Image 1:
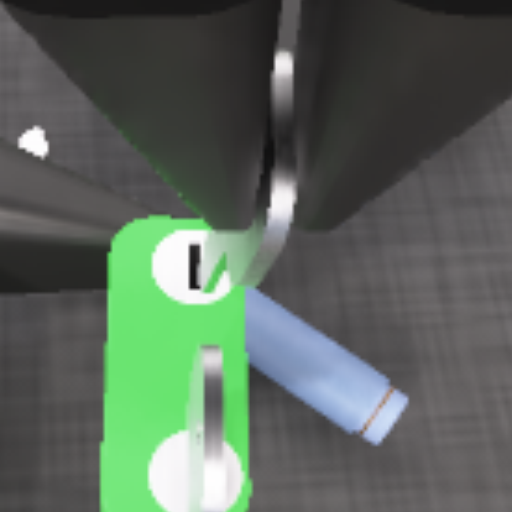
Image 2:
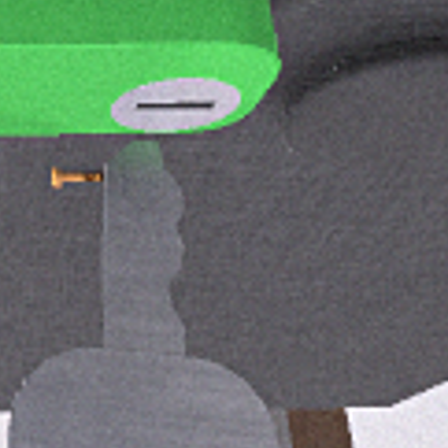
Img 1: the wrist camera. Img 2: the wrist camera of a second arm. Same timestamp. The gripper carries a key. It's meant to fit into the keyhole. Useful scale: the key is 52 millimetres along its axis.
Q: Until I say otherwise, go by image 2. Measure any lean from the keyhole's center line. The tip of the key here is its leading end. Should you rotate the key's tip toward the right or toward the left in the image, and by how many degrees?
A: Toward the left, 7.0°
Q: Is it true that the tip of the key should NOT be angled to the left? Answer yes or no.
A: no
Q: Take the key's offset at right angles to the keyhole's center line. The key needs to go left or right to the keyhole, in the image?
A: Right
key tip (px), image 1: (203, 274)
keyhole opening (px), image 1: (194, 266)
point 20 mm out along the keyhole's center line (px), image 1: (205, 206)
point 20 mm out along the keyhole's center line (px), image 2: (197, 271)
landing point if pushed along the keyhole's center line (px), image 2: (140, 110)
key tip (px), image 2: (144, 143)
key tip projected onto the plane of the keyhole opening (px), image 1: (201, 285)
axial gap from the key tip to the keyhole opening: 4 mm
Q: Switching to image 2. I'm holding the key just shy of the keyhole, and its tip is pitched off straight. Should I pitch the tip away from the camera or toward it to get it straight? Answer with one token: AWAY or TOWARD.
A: AWAY
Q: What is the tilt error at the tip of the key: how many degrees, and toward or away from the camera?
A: 3.6° toward the camera
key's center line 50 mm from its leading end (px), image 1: (280, 126)
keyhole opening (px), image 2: (174, 105)
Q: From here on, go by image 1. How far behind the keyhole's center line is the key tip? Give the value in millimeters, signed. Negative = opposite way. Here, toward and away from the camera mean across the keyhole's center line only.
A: -4
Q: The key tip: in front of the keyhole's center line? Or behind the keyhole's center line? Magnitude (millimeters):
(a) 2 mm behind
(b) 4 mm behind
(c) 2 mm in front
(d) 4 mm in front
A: d
